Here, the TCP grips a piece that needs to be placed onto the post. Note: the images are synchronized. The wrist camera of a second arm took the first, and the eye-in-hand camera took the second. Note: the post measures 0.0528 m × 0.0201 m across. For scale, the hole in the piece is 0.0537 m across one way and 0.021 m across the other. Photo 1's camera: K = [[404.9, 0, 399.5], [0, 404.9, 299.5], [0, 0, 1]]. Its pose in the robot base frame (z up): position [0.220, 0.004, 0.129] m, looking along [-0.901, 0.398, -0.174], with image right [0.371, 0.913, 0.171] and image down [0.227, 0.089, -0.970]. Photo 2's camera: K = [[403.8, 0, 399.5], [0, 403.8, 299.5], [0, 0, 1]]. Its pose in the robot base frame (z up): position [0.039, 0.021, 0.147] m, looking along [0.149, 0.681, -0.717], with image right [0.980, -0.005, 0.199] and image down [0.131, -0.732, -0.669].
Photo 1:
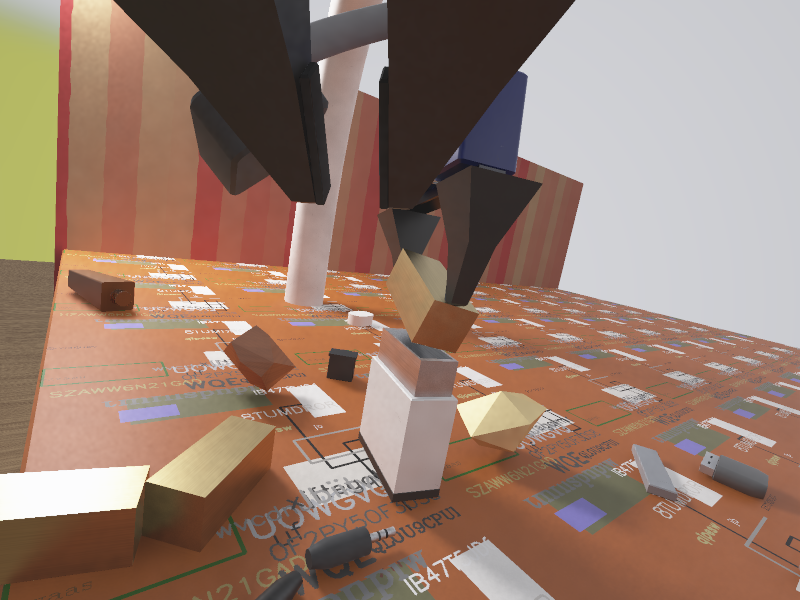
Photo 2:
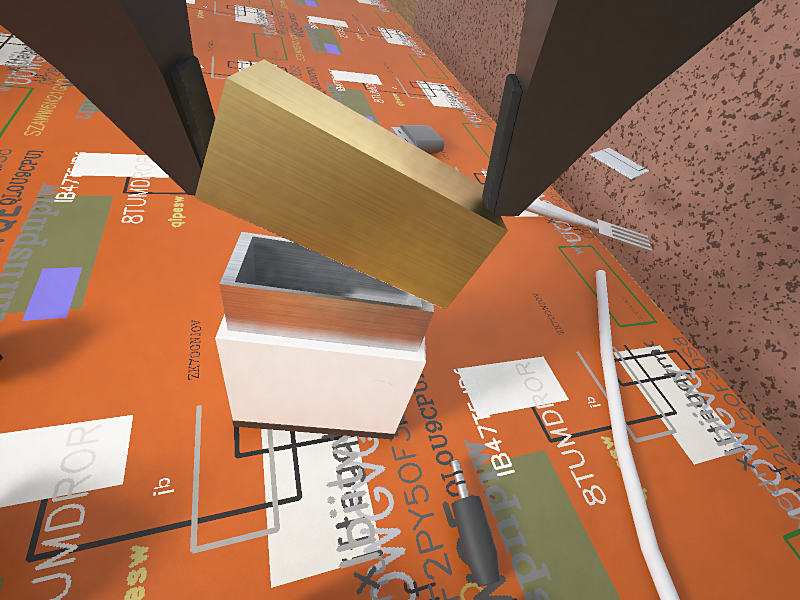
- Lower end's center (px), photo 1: (417, 315)
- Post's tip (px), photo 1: (417, 343)
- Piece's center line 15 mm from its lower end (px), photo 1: (430, 291)
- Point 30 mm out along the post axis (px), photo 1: (427, 287)
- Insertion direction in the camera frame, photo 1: [-0.17, 0.97, 0.17]
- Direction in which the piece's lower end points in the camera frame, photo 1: [-0.42, 0.83, 0.37]
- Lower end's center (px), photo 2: (338, 233)
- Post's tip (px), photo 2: (335, 270)
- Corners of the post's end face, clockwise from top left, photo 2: (241, 231), (429, 260), (434, 312), (219, 283)
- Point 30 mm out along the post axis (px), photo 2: (347, 168)
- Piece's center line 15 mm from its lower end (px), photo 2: (366, 178)
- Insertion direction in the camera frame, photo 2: [-0.20, 0.67, 0.72]
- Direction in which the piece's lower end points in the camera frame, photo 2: [-0.49, 0.70, 0.52]
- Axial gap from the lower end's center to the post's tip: 14.7 mm
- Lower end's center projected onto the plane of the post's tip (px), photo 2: (333, 278)
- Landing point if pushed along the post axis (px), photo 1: (412, 342)
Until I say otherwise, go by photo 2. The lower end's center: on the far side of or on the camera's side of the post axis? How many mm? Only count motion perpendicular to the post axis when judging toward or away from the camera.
2.8 mm to the camera's side
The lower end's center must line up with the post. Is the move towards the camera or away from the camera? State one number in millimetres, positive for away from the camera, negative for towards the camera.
2.8
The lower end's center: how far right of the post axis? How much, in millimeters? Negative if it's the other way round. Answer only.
-0.2
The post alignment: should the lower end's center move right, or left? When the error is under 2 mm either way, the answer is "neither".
neither
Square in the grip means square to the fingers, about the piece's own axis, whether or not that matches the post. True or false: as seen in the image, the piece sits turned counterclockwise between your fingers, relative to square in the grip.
True
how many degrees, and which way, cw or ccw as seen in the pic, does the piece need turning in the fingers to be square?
5° cw
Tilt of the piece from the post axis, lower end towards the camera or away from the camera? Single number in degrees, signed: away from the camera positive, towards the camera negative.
-9
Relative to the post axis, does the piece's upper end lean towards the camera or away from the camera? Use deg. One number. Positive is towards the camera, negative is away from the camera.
-9
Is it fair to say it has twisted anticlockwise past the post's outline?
No
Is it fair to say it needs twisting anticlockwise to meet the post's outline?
Yes
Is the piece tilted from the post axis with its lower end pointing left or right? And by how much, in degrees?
18° left
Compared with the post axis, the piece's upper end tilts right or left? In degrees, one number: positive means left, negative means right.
-18
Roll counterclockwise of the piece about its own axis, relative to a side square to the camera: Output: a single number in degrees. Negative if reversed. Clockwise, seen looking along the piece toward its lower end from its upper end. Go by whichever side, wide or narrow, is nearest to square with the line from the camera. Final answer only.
7
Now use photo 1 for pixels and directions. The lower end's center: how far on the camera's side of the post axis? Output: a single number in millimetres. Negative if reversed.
1.1
